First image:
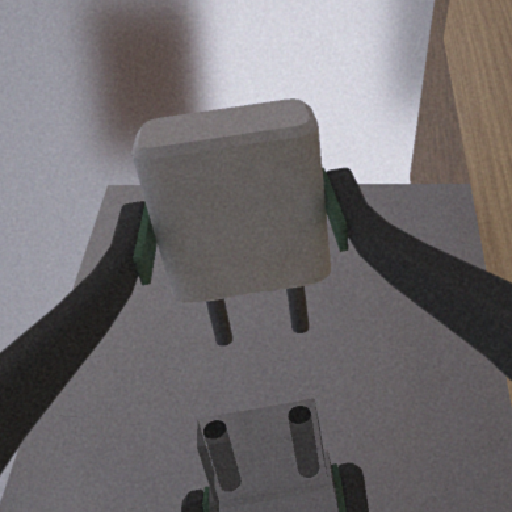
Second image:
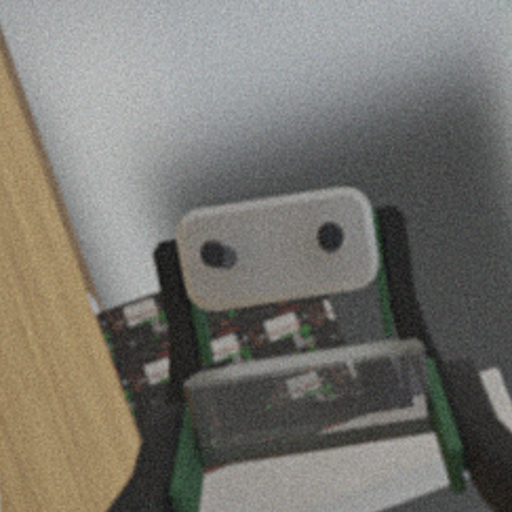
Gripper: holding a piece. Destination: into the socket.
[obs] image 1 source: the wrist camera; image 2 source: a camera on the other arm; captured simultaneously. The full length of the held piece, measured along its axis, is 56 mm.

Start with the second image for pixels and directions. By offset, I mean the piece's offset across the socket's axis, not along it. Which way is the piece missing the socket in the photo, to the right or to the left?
It's missing it to the left.
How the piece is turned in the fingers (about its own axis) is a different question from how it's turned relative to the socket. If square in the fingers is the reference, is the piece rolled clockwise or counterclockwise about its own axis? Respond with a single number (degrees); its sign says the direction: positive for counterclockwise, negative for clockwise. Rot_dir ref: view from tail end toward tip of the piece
0.0
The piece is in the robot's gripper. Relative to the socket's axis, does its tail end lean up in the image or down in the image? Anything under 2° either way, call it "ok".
ok
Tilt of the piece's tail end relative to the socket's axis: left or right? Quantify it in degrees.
left, 0.6°
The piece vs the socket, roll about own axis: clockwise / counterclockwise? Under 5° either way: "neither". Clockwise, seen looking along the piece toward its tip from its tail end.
neither
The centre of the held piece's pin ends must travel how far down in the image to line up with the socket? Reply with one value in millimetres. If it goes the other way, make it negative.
20.4
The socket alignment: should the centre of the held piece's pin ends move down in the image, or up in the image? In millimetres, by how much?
down, 20.4 mm
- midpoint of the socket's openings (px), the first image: [257, 422]
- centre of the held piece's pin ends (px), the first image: [262, 335]
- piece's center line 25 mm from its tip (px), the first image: [247, 252]
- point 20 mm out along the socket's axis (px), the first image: [241, 356]
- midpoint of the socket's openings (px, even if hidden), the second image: [316, 376]
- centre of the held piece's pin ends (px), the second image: [271, 244]
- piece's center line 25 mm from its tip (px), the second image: [279, 250]
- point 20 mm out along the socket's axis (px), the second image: [319, 363]
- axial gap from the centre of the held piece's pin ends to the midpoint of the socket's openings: 6.3 mm
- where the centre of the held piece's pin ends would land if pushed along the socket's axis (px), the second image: [269, 243]
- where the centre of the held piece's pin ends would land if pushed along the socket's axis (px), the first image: [266, 353]
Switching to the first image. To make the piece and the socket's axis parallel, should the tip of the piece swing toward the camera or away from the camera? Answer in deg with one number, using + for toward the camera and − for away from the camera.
1.4
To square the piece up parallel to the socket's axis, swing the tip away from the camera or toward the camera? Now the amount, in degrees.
toward, 1.4°
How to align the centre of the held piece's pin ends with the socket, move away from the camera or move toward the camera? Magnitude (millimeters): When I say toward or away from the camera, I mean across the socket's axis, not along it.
toward, 20.8 mm
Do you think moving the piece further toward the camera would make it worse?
No
